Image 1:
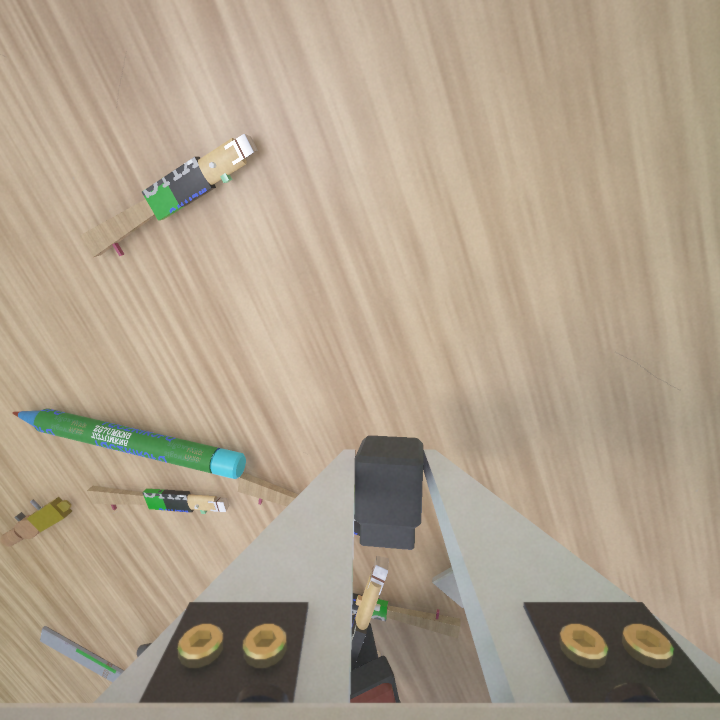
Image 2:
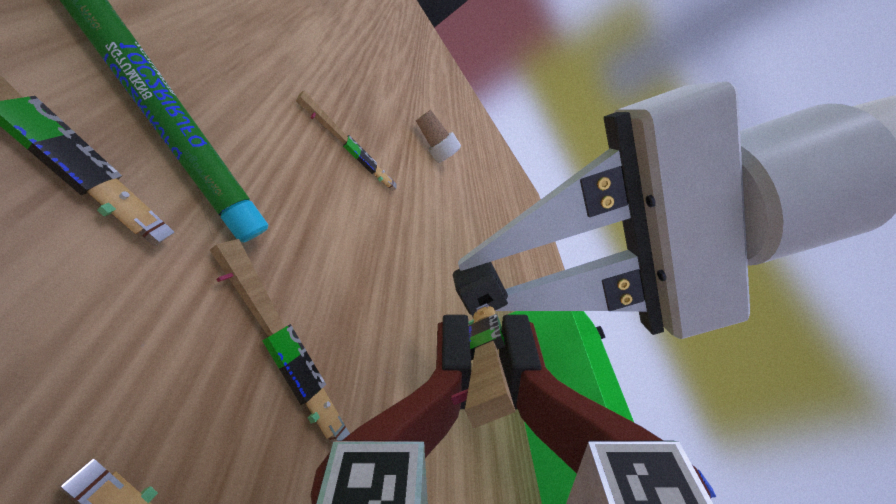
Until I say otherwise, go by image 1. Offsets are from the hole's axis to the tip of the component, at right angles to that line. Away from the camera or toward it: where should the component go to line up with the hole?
Toward it
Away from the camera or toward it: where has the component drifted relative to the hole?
Away from it
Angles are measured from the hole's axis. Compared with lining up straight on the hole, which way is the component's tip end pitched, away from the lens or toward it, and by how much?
Toward the lens, 3°
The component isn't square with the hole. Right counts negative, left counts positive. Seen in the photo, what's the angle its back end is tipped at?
17°
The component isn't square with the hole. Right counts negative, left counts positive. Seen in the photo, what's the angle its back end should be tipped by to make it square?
-17°
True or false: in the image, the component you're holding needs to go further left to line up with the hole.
False
